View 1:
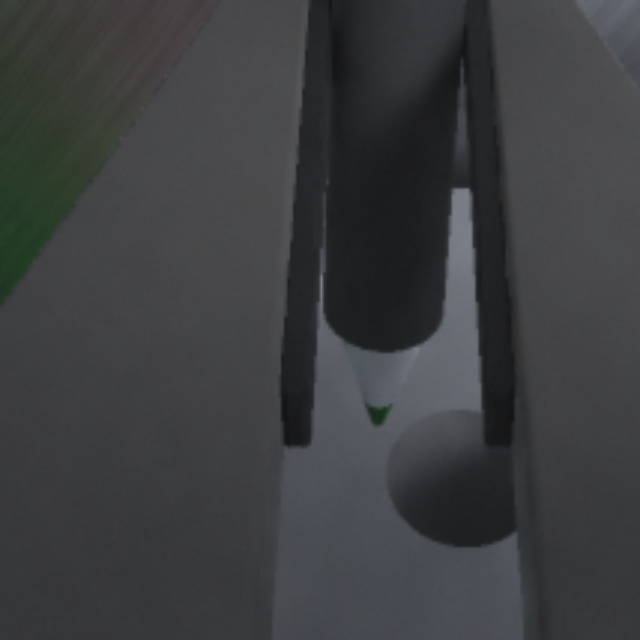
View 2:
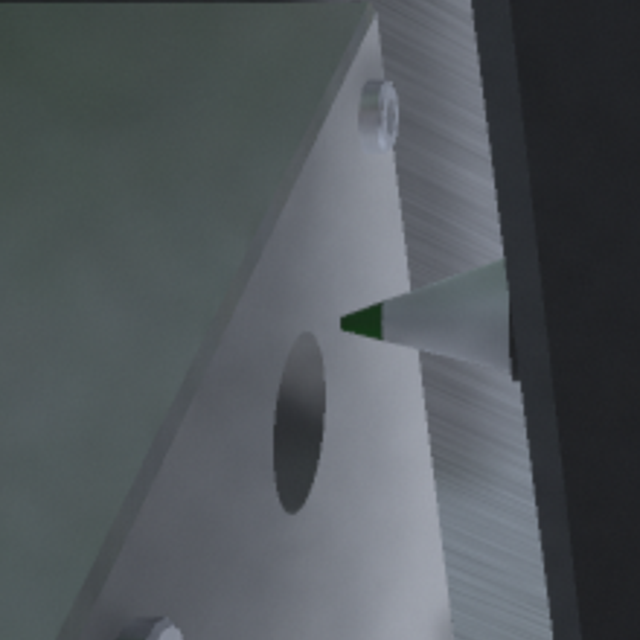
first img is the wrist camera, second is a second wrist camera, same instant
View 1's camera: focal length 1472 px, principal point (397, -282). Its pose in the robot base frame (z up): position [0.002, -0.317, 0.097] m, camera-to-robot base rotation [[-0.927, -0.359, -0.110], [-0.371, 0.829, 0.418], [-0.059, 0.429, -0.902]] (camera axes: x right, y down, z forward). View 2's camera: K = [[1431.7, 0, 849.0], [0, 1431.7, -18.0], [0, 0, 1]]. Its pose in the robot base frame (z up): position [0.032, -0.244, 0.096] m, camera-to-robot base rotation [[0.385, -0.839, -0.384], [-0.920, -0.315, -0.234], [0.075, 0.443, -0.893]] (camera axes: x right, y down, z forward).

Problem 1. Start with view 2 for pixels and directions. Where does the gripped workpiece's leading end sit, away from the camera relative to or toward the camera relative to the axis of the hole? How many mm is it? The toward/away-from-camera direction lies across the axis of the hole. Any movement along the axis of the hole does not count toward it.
Toward, 2.4 mm

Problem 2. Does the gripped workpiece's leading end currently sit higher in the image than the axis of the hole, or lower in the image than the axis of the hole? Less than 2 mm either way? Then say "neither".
Higher

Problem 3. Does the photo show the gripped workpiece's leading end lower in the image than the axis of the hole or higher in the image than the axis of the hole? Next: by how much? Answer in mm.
Higher, 5.0 mm
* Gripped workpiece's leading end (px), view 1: (377, 421)
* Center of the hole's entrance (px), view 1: (462, 475)
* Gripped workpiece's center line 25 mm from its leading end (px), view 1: (395, 77)
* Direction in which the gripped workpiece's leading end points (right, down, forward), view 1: [-0.04, 0.94, 0.35]
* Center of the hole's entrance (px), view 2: (301, 421)
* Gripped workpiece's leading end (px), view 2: (341, 323)
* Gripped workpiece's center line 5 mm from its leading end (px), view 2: (438, 317)
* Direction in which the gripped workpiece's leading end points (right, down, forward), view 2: [-0.99, 0.02, -0.17]
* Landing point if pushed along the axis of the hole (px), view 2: (294, 324)
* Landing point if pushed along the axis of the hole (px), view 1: (376, 448)

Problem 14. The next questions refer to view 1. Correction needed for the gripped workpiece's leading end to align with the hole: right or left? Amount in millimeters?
Right, 5.4 mm

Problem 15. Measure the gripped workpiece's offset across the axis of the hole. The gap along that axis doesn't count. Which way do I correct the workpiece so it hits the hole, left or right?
right

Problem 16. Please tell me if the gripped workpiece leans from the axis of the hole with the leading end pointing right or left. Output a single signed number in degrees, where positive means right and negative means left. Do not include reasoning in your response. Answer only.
-1

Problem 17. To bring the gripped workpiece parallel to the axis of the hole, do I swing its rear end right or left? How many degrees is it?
Left, 1°
